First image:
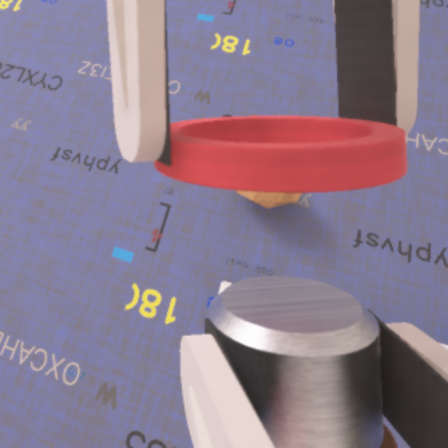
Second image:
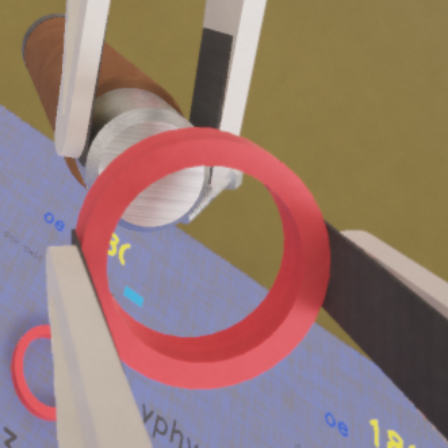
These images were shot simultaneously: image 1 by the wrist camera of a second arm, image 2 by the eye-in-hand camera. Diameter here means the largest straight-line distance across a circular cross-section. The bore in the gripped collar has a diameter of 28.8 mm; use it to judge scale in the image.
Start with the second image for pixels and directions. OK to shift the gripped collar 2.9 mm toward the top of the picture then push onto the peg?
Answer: Yes. It's already straight, so go ahead.
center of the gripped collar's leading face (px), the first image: (273, 164)
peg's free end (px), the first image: (289, 301)
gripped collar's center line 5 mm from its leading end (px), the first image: (271, 132)
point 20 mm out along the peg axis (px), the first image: (284, 166)
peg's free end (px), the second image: (151, 174)
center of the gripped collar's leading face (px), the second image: (191, 244)
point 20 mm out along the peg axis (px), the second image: (191, 227)
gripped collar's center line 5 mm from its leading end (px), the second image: (204, 262)
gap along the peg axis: 19.8 mm
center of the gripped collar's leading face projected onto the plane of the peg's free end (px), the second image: (152, 189)
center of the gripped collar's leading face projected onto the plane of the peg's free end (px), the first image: (278, 293)
